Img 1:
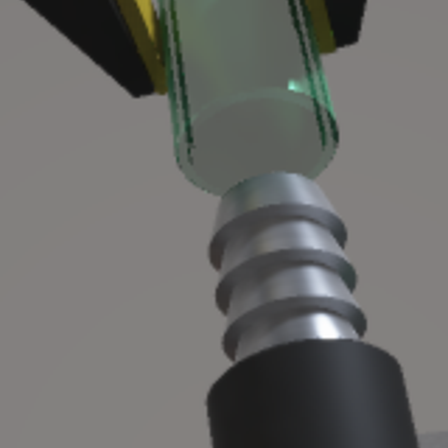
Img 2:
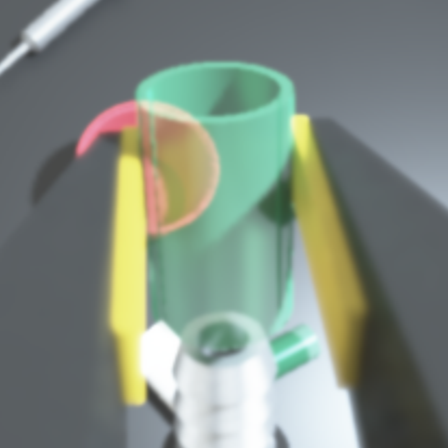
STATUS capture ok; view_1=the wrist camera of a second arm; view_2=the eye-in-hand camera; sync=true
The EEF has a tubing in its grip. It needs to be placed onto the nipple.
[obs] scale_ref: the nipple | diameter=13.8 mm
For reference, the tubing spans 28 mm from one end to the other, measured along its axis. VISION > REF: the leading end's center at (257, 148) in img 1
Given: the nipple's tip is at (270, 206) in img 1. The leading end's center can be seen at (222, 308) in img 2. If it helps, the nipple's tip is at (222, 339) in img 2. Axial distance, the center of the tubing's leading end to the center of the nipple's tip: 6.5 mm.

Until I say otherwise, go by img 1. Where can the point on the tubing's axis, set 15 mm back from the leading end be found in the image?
(240, 52)
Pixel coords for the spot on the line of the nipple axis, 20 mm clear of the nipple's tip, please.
(243, 65)
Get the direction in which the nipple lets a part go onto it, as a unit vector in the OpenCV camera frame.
[0.14, 0.92, -0.37]
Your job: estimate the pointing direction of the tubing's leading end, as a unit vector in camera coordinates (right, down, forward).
[0.13, 0.89, -0.43]
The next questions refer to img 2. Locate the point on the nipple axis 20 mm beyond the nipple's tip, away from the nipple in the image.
(218, 207)
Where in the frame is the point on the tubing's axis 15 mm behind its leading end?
(218, 200)
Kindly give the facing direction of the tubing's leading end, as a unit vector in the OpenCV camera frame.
[0.05, 0.91, 0.41]
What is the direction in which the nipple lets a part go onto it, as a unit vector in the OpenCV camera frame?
[0.06, 0.88, 0.47]
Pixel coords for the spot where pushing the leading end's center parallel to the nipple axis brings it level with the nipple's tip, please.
(223, 347)
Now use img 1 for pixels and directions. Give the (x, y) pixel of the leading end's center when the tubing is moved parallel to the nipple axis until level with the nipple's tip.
(266, 196)
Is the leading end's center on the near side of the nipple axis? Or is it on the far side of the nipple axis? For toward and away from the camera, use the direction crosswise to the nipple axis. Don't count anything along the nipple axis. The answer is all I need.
near side
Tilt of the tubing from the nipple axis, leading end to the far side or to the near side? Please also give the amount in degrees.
3.7 degrees to the near side
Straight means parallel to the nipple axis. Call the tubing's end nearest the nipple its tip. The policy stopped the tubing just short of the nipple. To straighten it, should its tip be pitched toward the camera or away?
Its tip should be pitched away from the camera.
